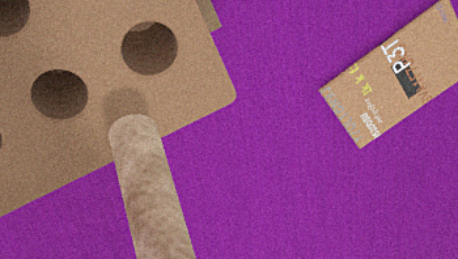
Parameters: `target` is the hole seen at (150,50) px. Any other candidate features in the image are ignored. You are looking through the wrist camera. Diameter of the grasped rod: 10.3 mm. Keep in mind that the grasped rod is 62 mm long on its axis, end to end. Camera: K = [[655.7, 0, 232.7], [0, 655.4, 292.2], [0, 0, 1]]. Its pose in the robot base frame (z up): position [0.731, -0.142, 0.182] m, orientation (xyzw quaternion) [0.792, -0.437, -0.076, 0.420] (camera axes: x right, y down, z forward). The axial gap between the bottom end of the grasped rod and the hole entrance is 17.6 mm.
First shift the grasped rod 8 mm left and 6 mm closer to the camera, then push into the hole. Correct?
No. That move goes the wrong way. Tilt the grasped rod's rear end 7.9° closer to the camera, pivoting on its tip. Shift the grasped rod 8 mm right and 6 mm closer to the camera. Then guide it straight in.
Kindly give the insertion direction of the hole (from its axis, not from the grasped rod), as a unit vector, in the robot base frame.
[0.00, 0.00, -1.00]
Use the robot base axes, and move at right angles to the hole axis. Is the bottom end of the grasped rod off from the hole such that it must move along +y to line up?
no
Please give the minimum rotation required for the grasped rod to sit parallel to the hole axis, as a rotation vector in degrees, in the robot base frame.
[-6, 6, 0]
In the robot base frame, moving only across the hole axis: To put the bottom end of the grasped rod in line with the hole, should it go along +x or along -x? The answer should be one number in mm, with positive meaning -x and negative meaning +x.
-11
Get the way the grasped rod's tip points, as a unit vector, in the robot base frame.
[0.10, 0.10, -0.99]
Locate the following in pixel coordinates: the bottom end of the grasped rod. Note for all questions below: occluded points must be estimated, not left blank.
(132, 130)
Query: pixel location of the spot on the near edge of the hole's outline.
(142, 23)
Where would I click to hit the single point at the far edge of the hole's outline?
(157, 75)
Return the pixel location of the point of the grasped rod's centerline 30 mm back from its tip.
(161, 240)
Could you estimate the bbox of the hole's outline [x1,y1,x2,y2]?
[121, 22, 178, 76]
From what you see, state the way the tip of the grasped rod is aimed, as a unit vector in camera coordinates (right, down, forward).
[-0.26, -0.81, 0.52]
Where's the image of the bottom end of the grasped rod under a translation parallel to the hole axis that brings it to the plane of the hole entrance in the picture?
(121, 85)
